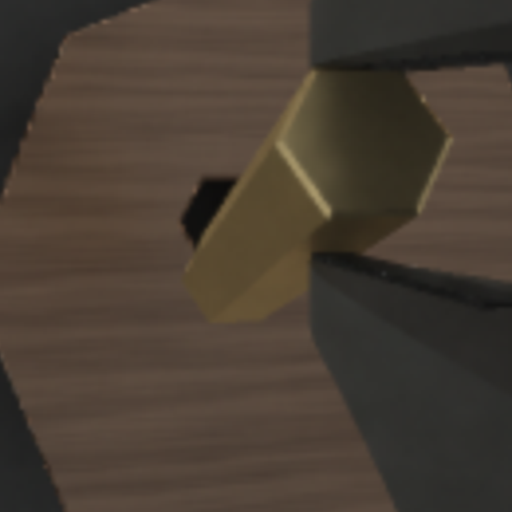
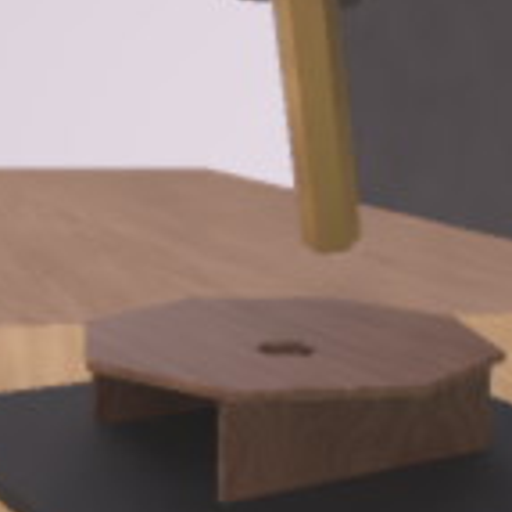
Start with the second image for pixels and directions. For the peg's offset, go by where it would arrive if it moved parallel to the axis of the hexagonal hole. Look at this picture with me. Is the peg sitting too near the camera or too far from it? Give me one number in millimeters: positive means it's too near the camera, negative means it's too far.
+6 mm
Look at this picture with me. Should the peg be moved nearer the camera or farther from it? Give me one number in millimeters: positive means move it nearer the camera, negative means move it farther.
-6 mm
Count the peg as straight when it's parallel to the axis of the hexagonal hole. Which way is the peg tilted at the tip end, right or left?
Right
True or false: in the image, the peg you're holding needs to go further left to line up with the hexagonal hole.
True
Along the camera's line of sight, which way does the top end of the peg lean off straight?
Toward the camera
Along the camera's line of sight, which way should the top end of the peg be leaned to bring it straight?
Away from the camera
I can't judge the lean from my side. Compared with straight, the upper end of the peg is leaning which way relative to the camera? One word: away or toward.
toward
